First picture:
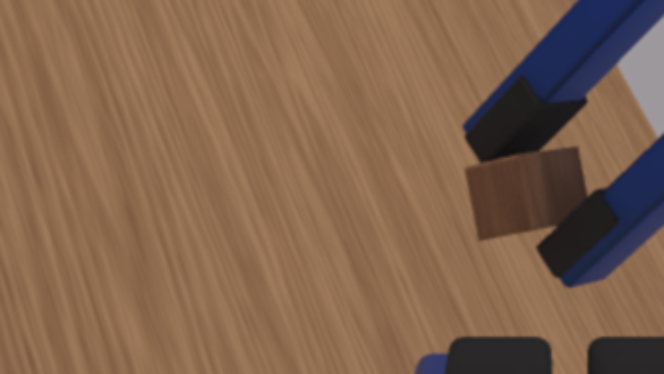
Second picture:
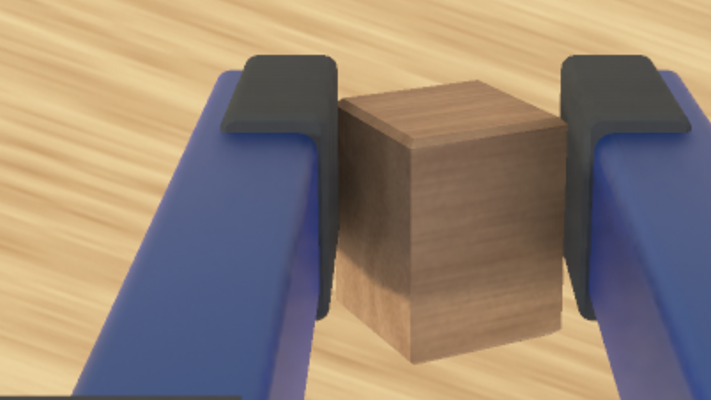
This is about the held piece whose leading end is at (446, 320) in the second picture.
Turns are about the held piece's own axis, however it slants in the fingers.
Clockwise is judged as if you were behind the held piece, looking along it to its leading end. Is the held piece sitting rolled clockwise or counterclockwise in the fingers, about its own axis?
counterclockwise
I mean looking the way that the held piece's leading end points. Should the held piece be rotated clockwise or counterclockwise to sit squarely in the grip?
clockwise
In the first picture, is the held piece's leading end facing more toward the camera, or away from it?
toward
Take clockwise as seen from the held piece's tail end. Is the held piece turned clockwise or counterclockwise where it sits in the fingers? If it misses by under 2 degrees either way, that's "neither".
counterclockwise
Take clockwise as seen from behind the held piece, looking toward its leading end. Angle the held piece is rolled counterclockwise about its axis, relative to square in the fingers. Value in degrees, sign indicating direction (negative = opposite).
27
